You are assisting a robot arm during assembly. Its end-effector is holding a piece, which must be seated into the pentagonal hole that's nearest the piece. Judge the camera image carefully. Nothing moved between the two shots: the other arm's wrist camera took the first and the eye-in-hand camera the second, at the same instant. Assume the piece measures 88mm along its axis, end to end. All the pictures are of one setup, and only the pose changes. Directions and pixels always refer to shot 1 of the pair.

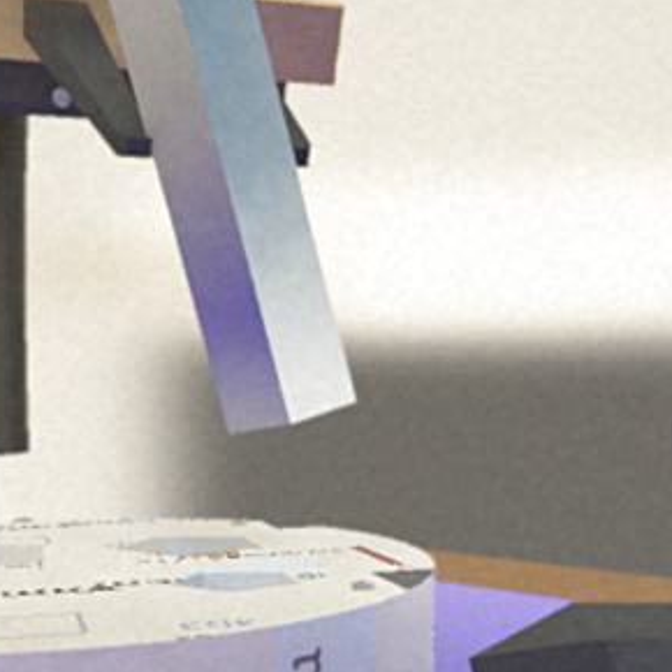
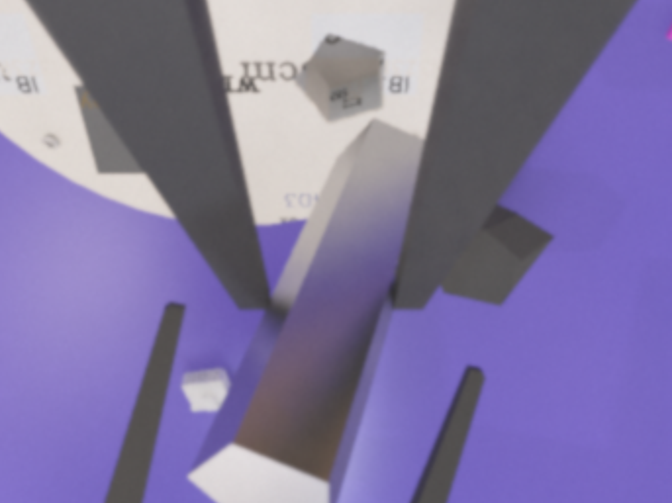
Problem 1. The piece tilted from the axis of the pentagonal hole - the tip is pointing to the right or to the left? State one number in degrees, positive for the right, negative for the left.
14

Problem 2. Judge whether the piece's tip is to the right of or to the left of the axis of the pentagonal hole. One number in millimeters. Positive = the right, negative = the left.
10.6
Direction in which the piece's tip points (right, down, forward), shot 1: [0.25, 0.95, 0.18]

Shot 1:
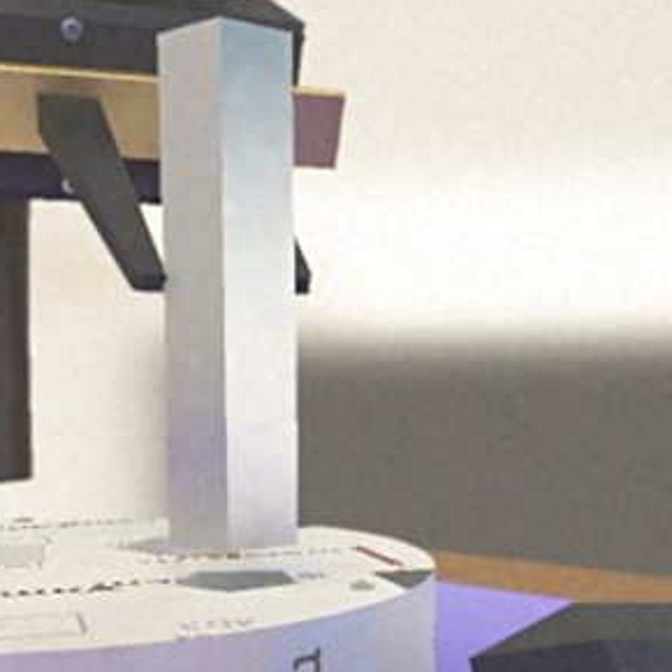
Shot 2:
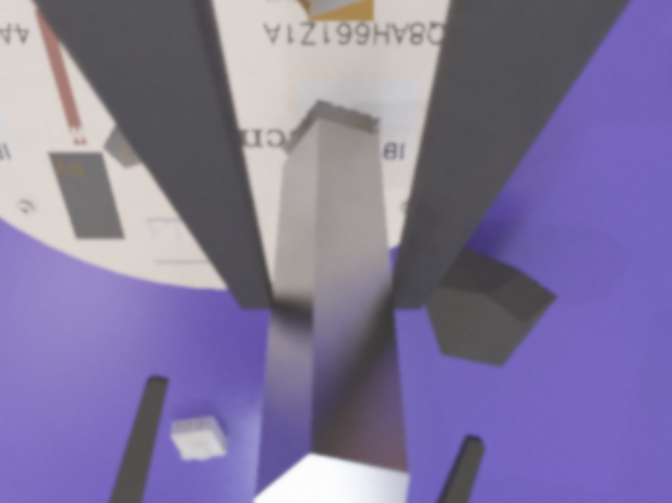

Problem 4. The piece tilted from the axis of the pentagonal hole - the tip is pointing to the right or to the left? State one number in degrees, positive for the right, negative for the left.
0

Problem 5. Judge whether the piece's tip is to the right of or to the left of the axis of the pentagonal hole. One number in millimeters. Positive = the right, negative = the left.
0.0
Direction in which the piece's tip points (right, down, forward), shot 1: [0.01, 1.00, 0.10]

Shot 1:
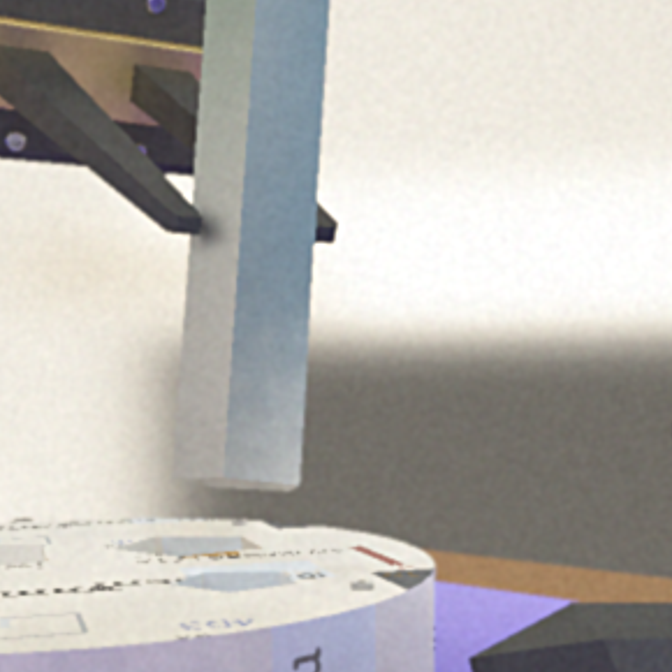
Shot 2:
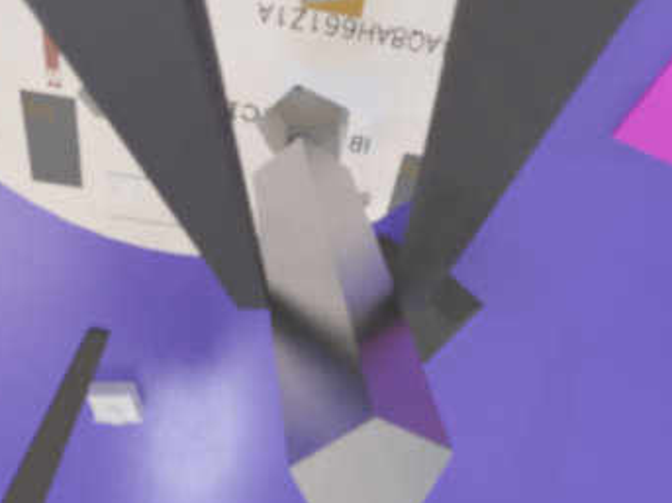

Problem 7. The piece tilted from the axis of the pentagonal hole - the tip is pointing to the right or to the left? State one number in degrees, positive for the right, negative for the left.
-5

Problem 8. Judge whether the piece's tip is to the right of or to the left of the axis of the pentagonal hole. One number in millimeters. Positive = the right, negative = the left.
1.0
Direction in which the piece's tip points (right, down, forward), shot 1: [-0.06, 1.00, -0.07]

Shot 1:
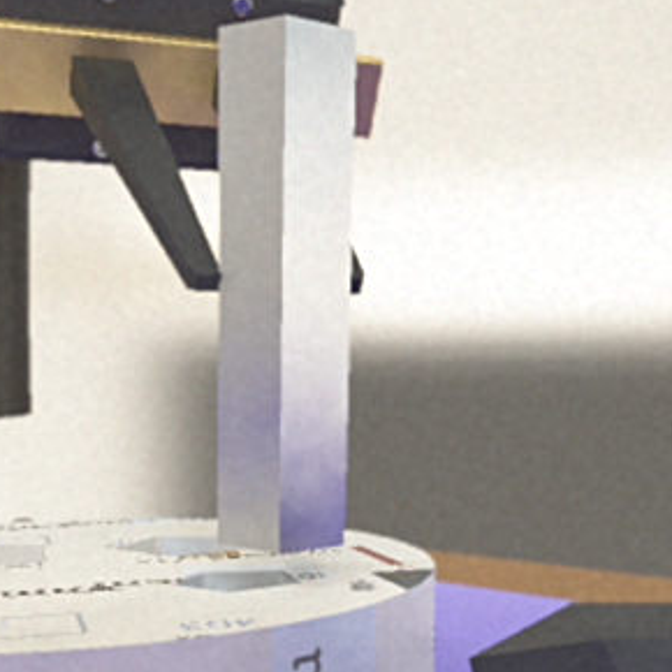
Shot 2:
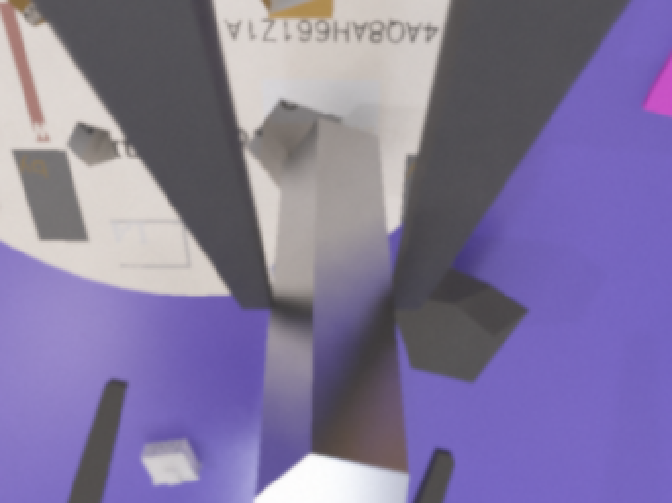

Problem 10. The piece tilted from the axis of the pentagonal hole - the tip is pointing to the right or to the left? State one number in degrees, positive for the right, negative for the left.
-1

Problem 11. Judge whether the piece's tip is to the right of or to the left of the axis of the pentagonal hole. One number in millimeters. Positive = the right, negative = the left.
8.5
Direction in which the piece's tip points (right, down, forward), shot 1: [-0.02, 0.99, 0.17]
